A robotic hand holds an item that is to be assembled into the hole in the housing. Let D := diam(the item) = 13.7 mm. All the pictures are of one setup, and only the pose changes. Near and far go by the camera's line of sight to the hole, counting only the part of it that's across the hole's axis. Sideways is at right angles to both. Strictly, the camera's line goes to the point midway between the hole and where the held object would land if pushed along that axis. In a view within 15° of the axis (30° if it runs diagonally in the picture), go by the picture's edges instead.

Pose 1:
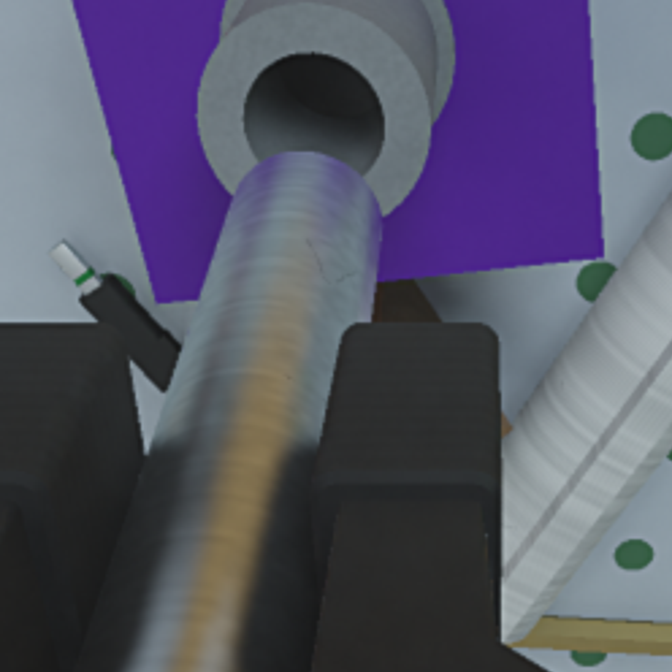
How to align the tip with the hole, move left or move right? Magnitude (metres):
left, 0.002 m
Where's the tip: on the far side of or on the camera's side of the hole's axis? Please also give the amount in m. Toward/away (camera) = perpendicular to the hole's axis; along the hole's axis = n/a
far side, 0.002 m
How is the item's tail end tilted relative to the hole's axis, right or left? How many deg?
right, 2°
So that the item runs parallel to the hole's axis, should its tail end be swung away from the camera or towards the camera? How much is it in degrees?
towards, 5°
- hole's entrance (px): (314, 124)
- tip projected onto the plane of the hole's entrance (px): (328, 149)

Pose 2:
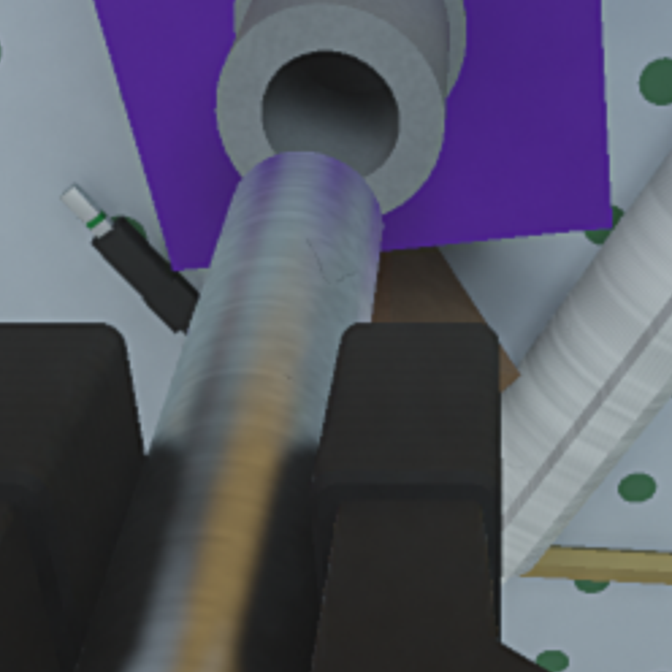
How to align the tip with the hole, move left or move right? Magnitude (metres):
0.000 m
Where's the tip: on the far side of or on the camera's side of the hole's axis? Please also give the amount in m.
0.000 m
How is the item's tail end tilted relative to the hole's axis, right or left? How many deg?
0°
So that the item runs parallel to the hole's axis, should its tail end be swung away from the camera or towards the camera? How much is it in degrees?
0°
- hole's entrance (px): (330, 119)
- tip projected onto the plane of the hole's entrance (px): (330, 119)

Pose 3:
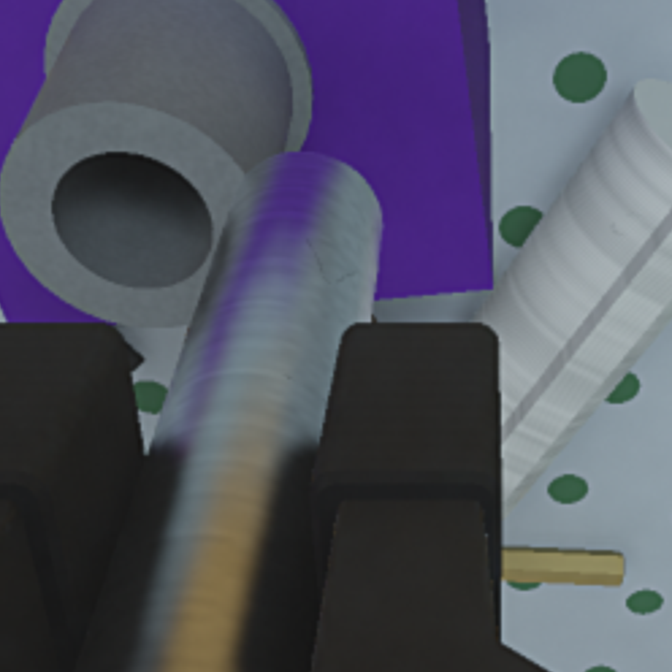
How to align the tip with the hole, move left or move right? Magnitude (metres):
left, 0.015 m
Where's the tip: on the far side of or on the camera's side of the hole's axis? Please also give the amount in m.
camera's side, 0.006 m
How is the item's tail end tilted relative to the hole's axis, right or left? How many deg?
left, 2°
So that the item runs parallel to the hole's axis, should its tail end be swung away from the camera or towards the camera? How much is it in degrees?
away, 5°
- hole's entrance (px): (133, 223)
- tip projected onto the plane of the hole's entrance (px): (307, 218)

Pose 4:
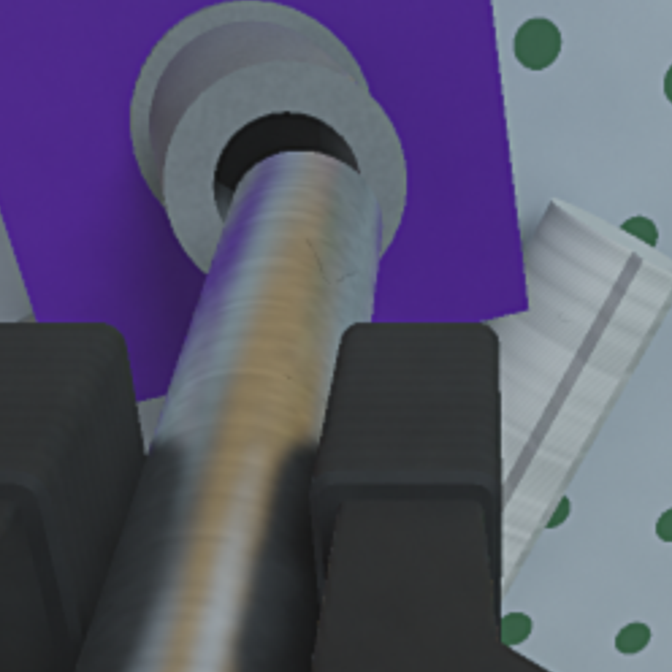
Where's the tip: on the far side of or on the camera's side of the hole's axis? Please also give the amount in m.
0.000 m
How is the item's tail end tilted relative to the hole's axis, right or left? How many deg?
left, 19°
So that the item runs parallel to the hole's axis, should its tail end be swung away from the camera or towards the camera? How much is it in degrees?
towards, 3°
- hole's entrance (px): (288, 187)
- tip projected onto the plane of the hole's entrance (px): (288, 190)

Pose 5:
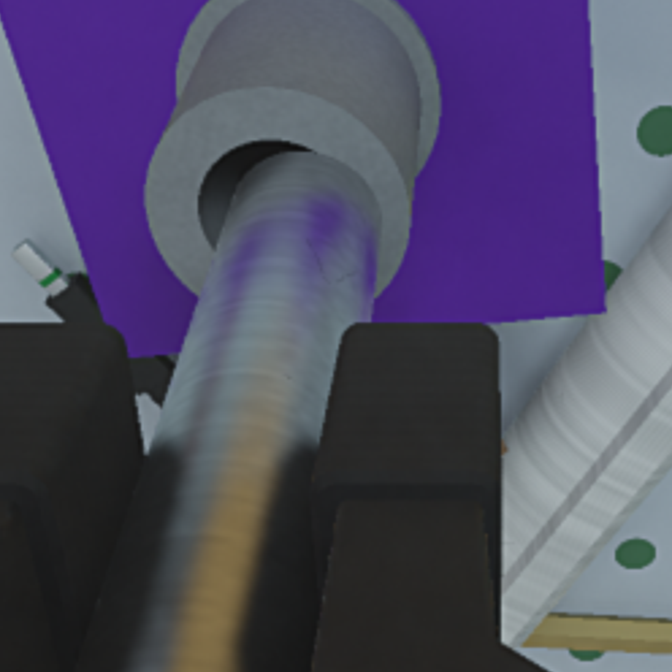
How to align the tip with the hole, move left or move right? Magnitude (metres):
left, 0.003 m
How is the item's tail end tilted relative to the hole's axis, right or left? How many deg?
0°
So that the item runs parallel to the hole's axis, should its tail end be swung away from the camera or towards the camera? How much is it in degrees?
0°
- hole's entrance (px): (278, 215)
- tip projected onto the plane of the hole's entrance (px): (307, 221)

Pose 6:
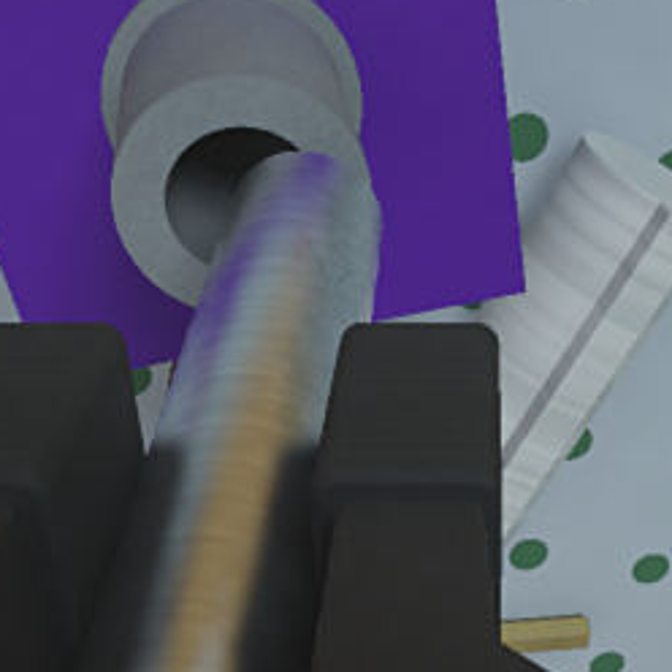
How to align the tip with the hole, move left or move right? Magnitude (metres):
left, 0.005 m
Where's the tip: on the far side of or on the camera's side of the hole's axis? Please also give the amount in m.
0.000 m
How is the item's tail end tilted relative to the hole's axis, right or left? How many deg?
left, 11°
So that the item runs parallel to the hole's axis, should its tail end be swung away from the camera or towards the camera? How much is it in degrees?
towards, 2°
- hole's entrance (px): (244, 202)
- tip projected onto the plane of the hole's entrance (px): (302, 200)

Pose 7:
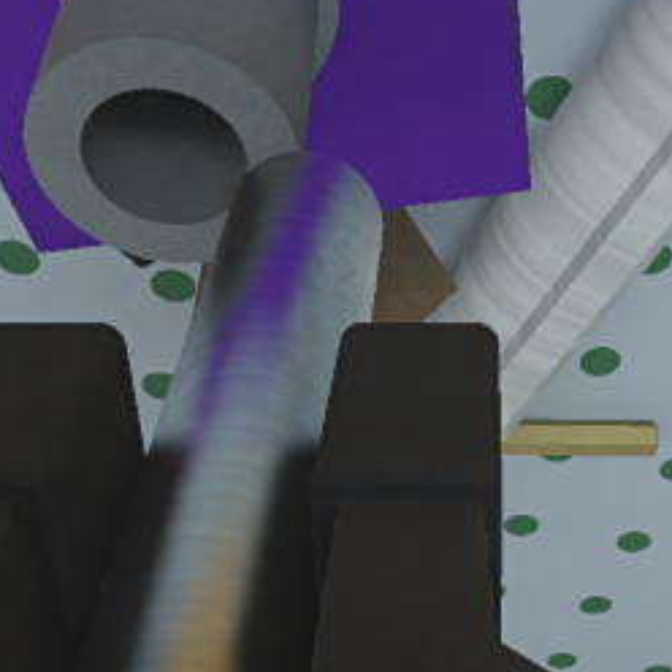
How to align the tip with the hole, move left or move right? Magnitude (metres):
left, 0.013 m
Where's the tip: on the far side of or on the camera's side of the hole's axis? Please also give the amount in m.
far side, 0.002 m
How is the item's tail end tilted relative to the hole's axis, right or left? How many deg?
left, 4°
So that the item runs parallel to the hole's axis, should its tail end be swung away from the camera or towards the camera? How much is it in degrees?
away, 12°
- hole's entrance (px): (164, 160)
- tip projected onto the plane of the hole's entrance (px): (308, 210)

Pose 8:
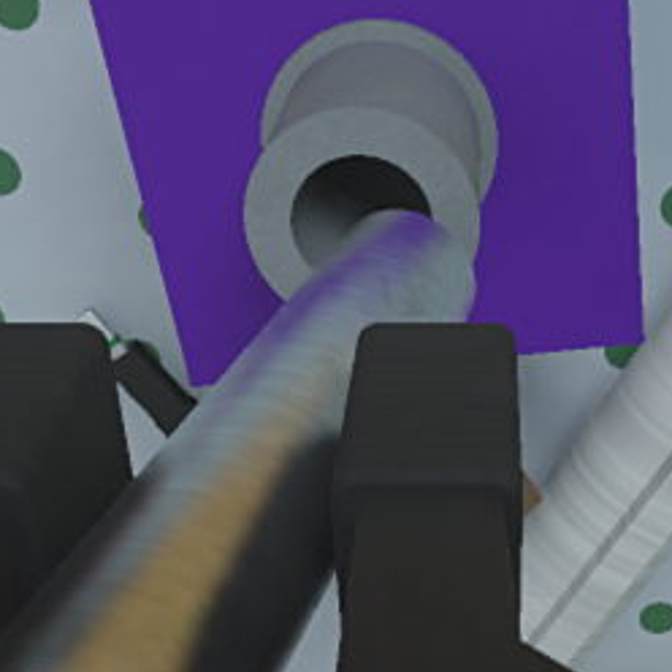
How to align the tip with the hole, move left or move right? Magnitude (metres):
left, 0.005 m
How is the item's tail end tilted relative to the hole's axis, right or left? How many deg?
left, 11°
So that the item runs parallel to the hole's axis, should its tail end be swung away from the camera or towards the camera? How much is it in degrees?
0°
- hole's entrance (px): (362, 225)
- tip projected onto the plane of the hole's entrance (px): (409, 229)
